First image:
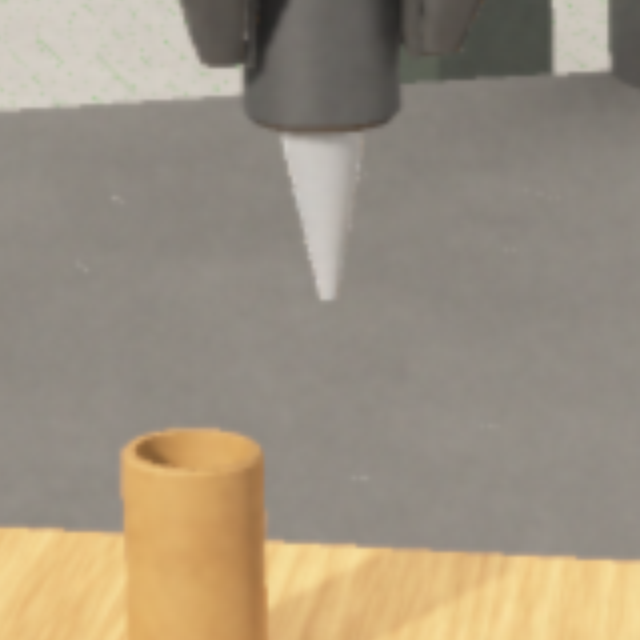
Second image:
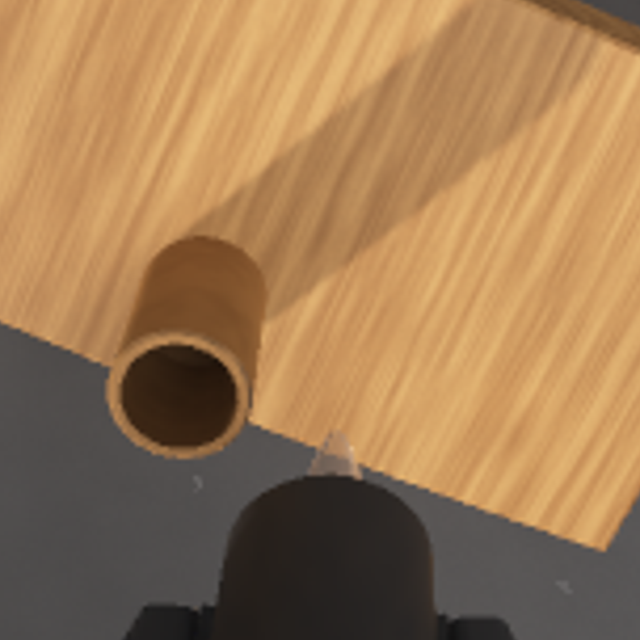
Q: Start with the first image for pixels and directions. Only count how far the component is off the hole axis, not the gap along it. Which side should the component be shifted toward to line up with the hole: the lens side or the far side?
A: the lens side
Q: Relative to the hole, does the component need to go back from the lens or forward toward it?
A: Forward toward the lens, 7 mm.
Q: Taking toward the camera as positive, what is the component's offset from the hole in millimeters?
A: -7 mm
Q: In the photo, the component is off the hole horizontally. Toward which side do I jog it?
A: The left side
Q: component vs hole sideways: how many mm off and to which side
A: 14 mm, right
